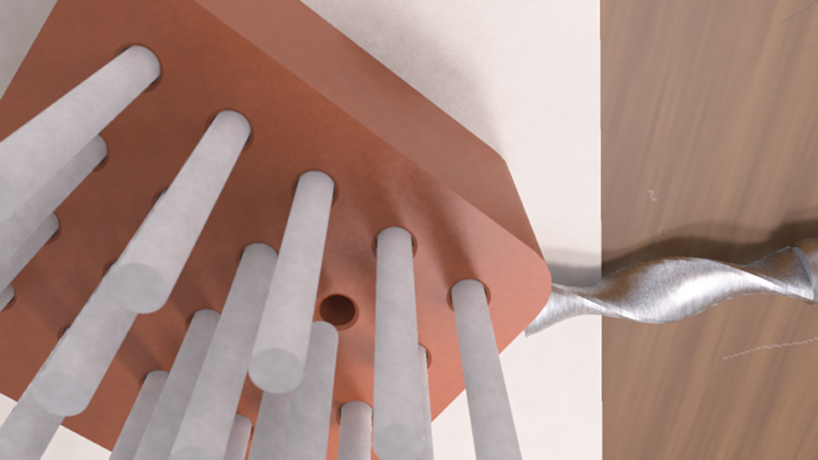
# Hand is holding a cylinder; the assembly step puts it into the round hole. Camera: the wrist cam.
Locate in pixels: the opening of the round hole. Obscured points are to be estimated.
[337, 312]
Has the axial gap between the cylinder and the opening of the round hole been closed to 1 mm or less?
No
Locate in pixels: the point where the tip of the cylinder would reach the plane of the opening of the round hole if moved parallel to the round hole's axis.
[324, 304]
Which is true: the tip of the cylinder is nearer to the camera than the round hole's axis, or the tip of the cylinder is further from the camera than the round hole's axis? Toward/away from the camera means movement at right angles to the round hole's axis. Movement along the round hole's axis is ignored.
Nearer
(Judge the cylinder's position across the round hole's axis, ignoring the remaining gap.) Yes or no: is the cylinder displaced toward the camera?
Yes
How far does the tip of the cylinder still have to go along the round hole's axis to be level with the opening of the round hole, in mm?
8 mm
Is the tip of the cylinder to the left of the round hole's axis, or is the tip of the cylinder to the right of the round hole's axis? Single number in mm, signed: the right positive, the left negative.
-2
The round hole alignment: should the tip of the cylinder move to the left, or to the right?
Right
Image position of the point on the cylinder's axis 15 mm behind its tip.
[310, 409]
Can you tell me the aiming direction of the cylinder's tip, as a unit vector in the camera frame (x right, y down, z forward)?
[-0.01, -0.44, 0.90]
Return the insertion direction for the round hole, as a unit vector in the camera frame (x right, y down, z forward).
[-0.01, -0.44, 0.90]
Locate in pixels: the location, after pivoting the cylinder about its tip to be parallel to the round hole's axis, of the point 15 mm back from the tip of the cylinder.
[310, 409]
